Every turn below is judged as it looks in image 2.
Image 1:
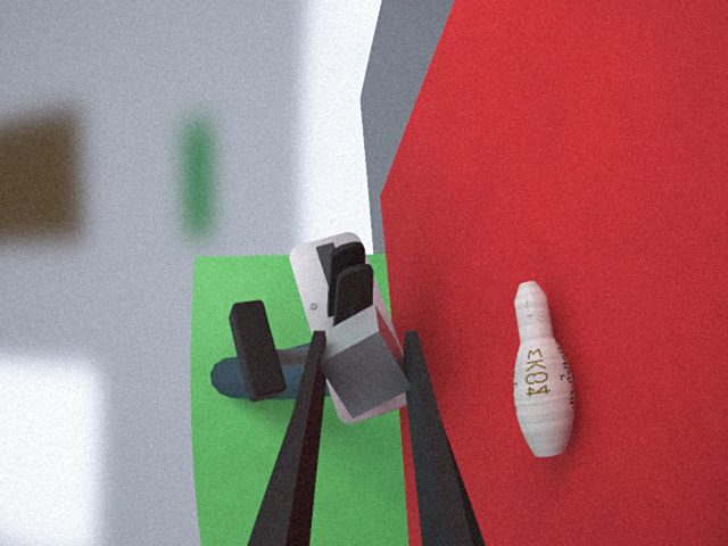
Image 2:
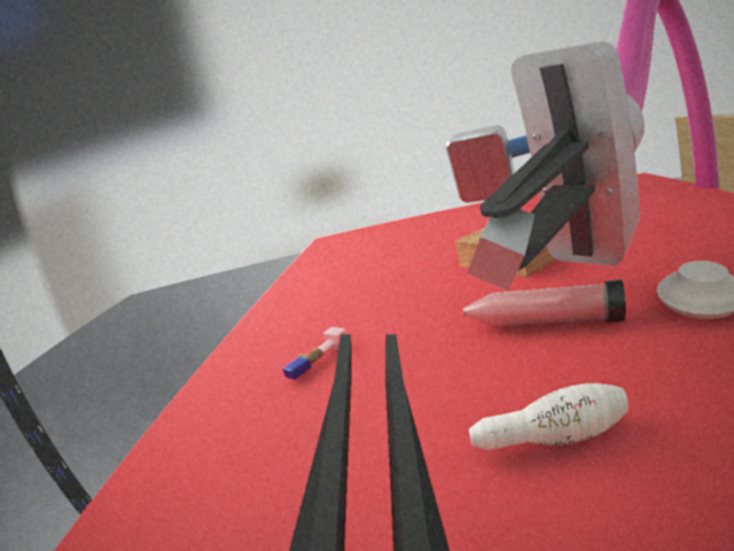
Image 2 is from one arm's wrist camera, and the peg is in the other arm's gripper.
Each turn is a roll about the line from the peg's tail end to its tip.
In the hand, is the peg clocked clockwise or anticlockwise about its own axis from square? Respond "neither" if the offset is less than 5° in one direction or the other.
clockwise
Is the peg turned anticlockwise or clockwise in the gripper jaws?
clockwise
